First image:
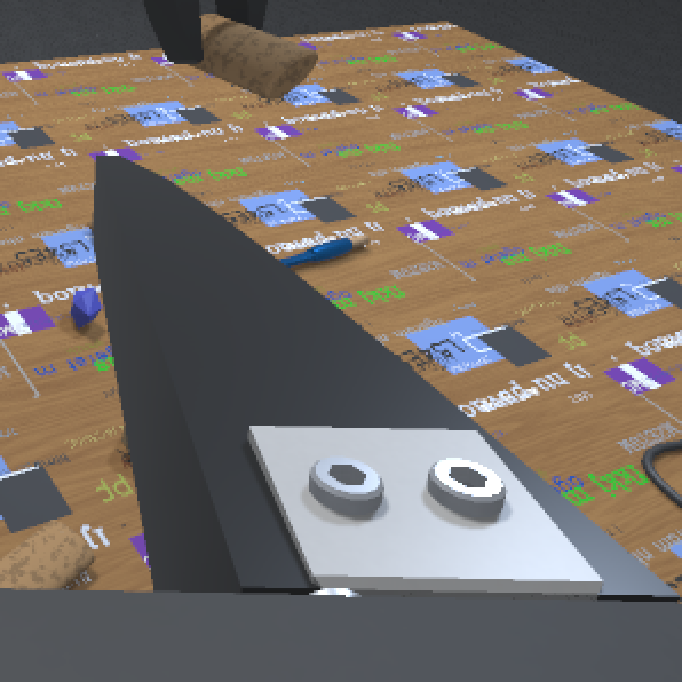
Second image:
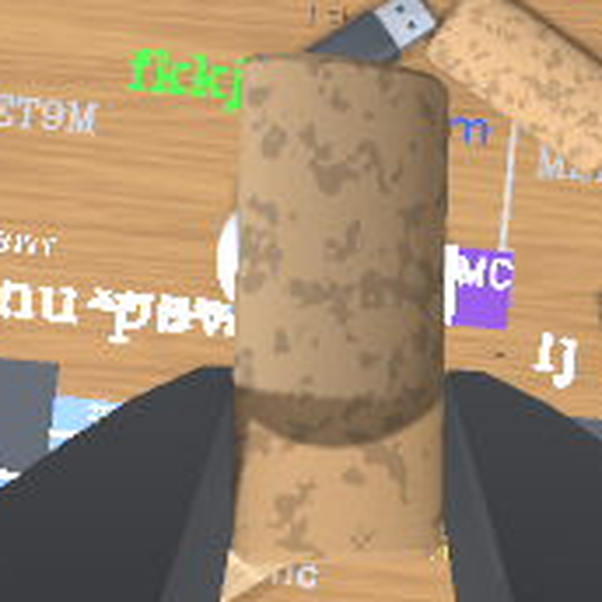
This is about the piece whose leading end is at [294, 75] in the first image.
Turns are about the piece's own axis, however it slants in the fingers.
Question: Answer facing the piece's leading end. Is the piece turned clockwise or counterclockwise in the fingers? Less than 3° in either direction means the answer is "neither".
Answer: counterclockwise

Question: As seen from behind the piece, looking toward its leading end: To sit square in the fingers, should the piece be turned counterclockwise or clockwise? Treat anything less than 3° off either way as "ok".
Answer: counterclockwise

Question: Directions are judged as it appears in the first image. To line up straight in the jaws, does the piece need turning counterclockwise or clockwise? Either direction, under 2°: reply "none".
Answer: clockwise
